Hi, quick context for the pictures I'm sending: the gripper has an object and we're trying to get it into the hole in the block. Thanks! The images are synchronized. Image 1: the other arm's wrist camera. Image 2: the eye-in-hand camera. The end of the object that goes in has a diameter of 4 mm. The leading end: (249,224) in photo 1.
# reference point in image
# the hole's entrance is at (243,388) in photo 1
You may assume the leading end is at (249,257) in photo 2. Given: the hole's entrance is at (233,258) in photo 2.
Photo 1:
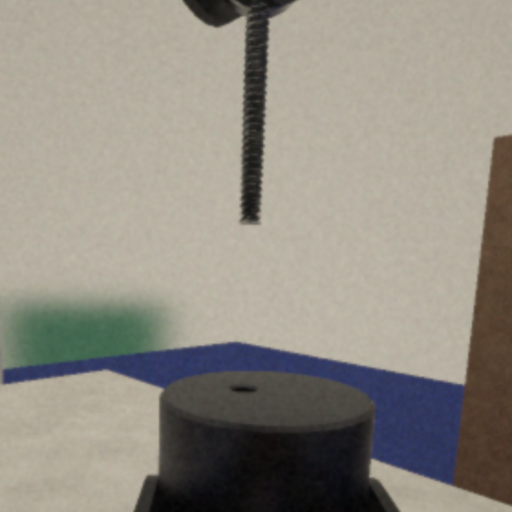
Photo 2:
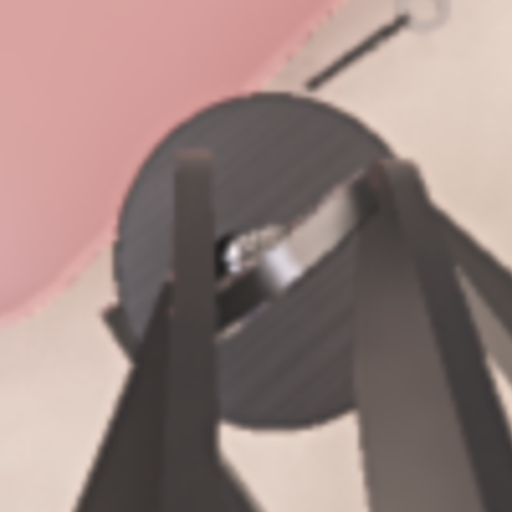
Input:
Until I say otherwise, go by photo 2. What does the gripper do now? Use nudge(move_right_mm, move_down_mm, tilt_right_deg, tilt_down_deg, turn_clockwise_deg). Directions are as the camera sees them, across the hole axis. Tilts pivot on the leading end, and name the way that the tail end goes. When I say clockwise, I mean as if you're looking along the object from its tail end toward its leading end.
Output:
nudge(0.0, 0.0, 0, 0, 0)
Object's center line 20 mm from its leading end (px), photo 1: (254,97)
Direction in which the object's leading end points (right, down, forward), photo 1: [-0.04, 0.99, 0.17]
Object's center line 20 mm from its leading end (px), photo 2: (265,257)
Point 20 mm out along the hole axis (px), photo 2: (243,258)
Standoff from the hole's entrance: 28.6 mm
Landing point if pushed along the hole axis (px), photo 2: (233,258)
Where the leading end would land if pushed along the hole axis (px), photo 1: (243,388)
